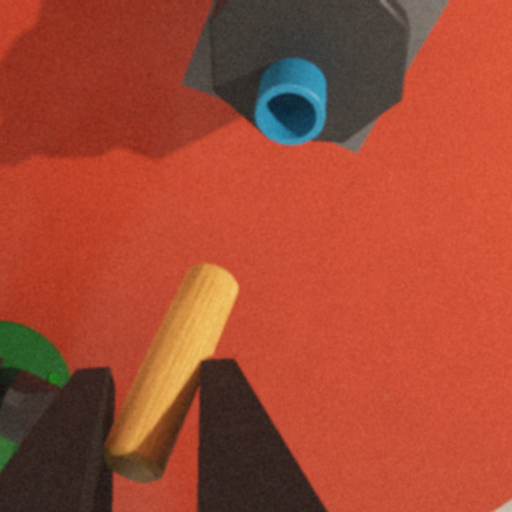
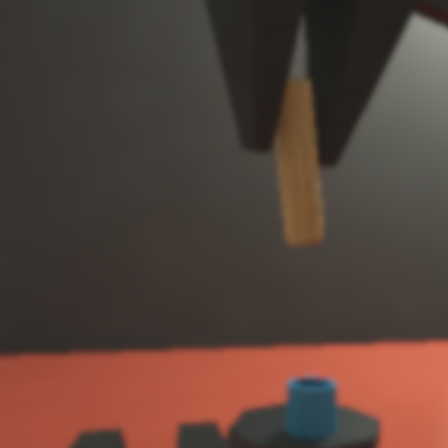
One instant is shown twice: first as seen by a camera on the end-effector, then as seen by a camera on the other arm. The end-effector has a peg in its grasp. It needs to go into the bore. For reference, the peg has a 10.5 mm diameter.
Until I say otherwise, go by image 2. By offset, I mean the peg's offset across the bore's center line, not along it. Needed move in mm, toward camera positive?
-15.9 mm
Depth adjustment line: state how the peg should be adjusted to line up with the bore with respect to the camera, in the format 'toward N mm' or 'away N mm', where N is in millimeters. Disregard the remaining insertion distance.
away 15.9 mm
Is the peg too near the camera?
Yes
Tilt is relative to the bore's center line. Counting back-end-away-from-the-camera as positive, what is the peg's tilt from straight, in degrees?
-9 degrees
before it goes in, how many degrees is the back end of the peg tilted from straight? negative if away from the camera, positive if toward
+9°
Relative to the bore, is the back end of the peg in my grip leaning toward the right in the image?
No
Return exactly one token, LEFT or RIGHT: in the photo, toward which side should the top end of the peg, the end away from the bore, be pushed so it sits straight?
RIGHT
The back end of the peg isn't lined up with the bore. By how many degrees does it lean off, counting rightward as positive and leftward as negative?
-6°
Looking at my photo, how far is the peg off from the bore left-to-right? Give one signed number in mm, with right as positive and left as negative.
-2.6 mm
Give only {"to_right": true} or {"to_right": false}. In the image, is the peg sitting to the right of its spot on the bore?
{"to_right": false}
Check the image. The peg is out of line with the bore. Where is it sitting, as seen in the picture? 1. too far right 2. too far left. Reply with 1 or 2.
2
